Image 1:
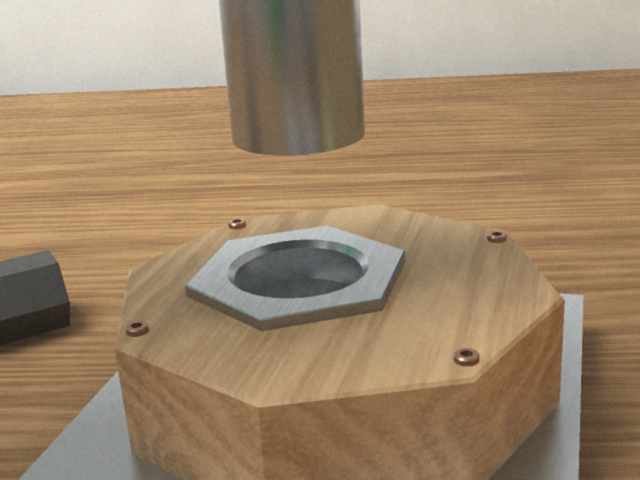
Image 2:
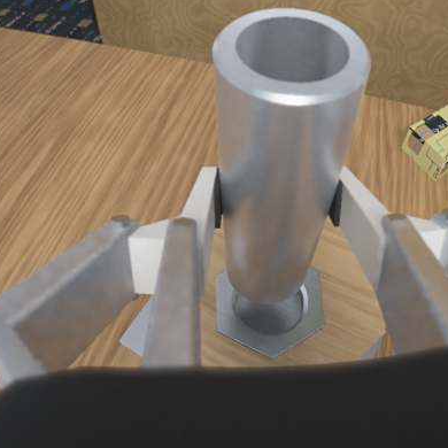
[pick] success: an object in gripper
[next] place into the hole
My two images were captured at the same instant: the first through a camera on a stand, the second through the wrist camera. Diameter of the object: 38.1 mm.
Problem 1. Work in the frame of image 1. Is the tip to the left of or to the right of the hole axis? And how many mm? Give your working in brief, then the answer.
Tip at (298, 135), hole at (297, 266)
Gap along the axis ≈ 39.1 mm
Pushed straight in, it lands at (307, 260)
Its miss has a component of 10.0 px to the right
Scale that way ≈ 3.33 px/mm
Offset = 10.0 / 3.33 = 3.0 mm
Answer: right, 3.0 mm
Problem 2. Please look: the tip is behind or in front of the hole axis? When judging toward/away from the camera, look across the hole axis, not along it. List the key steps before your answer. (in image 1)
Image 1: tip at (298, 135), hole at (297, 266)
Image 2: tip at (266, 266), hole at (269, 300)
Let g be the gap along the axis, d the offset away from image 1's camera, and s the offset to the right in image 1
s ≈ 3.0 mm
In image 1 it looks 37.4 mm out along the axis: 0.91 g + 0.41 d = 37.4
In image 2 it looks -4.4 mm across the axis (right is positive): -1.0 d - 0.03 s = -4.4
Solving: g = 39.2 mm, d = 4.3 mm
Answer: behind
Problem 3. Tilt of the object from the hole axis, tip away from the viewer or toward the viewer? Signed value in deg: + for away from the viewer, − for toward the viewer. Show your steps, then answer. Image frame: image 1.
Tip at (298, 135)
30 mm back along its center line: (291, 29)
If it were straight, that would be at (291, 29)
The difference has a component of 0.0 px away from the viewer
At about 0.61 px/mm, that's 0.0 / 0.61 = 0.0 mm
Its upper end leans asin(0.0 / 30) = 0° that way
Answer: 0
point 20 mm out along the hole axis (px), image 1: (293, 203)
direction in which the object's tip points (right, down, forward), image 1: [0.06, 0.92, 0.38]
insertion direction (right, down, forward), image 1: [0.06, 0.92, 0.38]
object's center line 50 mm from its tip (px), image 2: (274, 212)
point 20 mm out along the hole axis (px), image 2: (272, 287)
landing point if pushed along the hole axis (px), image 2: (263, 294)
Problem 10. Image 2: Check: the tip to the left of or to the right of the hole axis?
left
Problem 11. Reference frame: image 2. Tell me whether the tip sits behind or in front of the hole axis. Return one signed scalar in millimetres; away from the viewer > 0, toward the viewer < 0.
3.0
